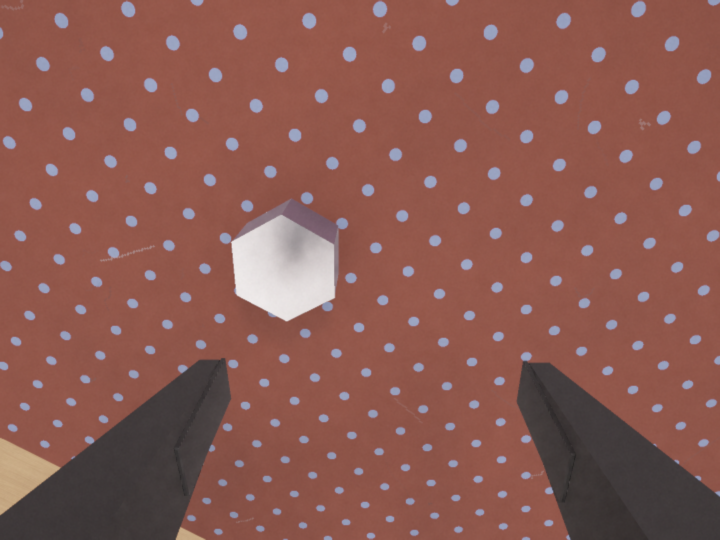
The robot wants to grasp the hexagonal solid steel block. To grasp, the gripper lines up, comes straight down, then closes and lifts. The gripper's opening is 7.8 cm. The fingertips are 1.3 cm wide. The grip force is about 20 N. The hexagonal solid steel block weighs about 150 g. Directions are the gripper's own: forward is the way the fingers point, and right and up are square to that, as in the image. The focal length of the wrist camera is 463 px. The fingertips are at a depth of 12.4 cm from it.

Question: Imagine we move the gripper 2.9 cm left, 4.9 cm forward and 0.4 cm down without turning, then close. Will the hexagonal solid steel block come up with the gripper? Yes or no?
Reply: No

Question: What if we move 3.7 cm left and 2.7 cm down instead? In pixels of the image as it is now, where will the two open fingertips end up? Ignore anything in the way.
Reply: [115, 453] and [378, 457]

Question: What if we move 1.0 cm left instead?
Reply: [193, 378] and [482, 380]

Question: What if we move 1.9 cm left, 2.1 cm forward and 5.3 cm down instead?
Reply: [211, 464] and [429, 467]

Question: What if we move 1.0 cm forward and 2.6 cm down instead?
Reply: [248, 426] and [499, 429]

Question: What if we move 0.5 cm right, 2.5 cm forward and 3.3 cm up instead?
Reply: [256, 233] and [525, 233]

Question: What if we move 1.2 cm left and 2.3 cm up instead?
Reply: [169, 302] and [481, 303]

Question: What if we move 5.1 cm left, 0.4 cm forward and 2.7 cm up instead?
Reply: [25, 281] and [326, 282]
